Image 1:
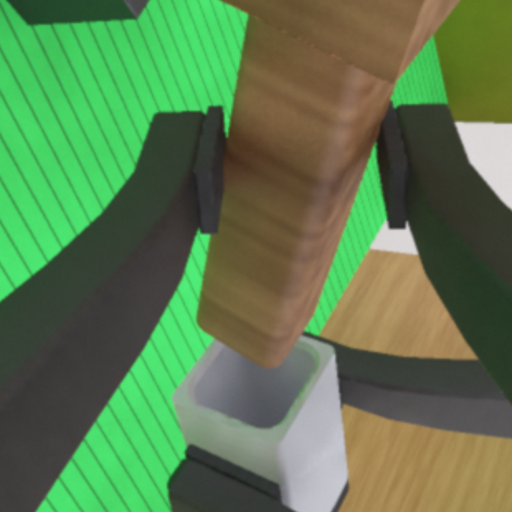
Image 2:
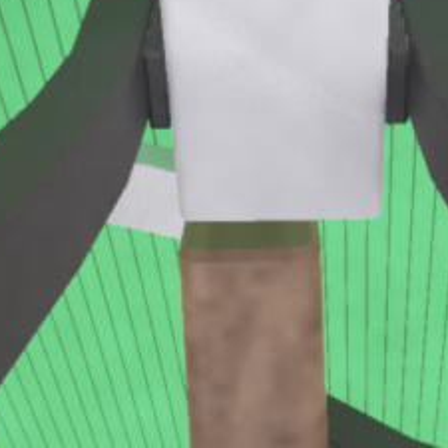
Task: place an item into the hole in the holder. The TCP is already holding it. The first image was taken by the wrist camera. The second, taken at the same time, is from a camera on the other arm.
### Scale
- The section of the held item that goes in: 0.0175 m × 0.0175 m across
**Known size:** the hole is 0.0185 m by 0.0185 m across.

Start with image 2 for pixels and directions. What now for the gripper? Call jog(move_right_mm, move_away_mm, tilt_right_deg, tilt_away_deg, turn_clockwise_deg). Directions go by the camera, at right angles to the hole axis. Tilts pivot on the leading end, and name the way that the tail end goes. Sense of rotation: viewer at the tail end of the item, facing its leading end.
jog(4.1, -0.6, 0, 19, -1)
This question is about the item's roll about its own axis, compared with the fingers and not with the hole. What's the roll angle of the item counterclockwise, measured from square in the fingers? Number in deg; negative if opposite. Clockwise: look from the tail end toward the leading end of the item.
-29
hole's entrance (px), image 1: [254, 373]
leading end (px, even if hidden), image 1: [255, 316]
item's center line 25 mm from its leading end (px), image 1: [278, 229]
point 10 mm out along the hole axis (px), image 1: [246, 336]
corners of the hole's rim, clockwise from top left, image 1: [237, 323], [321, 352], [273, 431], [184, 394]
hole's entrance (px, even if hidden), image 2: [280, 155]
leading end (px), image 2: [250, 222]
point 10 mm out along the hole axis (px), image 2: [282, 219]
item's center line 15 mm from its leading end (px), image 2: [255, 332]
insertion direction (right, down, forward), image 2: [-0.04, -0.88, -0.46]
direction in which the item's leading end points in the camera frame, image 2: [-0.04, -0.99, -0.16]
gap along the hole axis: 10.9 mm
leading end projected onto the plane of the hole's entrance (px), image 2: [246, 154]
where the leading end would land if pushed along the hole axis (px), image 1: [263, 356]
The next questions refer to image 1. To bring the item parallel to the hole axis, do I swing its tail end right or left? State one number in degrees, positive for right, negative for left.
-14
